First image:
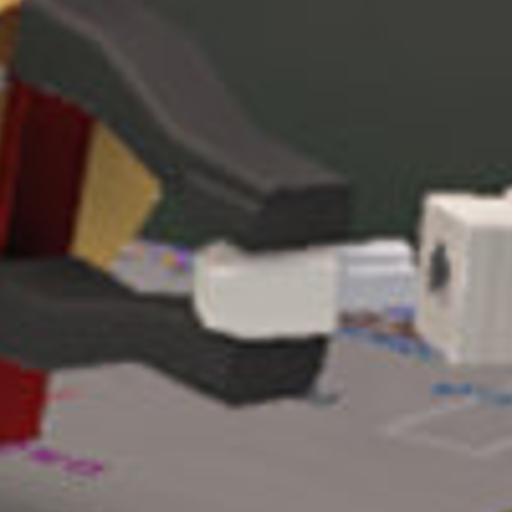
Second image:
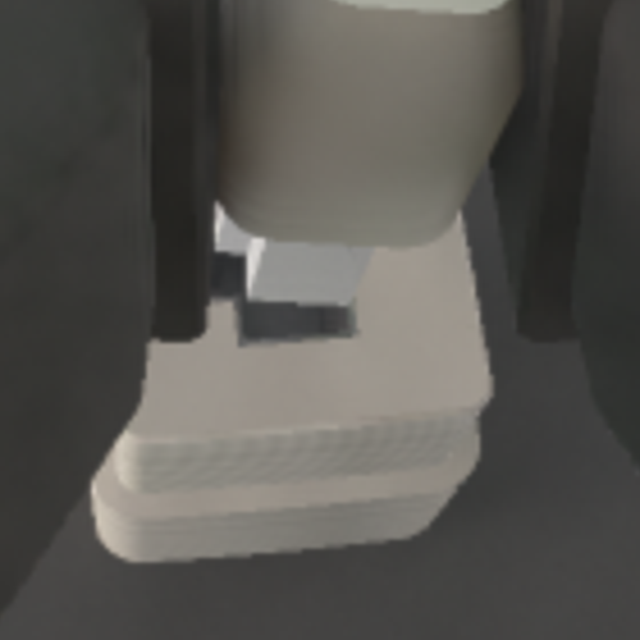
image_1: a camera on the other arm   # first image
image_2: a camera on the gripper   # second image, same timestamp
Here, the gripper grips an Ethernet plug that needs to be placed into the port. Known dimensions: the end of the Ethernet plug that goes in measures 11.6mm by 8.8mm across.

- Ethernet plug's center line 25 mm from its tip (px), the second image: (366, 27)
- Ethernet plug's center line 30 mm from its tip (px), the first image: (240, 286)
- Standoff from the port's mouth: 5.6 mm
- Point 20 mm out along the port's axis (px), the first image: (328, 273)
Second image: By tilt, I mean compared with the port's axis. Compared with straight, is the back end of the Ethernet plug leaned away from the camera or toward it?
Away from the camera
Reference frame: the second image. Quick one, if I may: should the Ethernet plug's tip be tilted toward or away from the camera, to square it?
Away
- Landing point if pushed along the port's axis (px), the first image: (438, 278)
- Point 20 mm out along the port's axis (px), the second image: (314, 135)
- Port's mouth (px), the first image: (438, 276)
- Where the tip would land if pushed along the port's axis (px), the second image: (291, 254)
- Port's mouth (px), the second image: (287, 253)
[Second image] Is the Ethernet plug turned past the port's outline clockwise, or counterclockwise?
clockwise
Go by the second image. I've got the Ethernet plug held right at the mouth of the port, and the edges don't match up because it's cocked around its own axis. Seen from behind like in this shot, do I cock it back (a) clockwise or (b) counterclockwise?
b
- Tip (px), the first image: (407, 277)
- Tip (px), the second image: (298, 224)
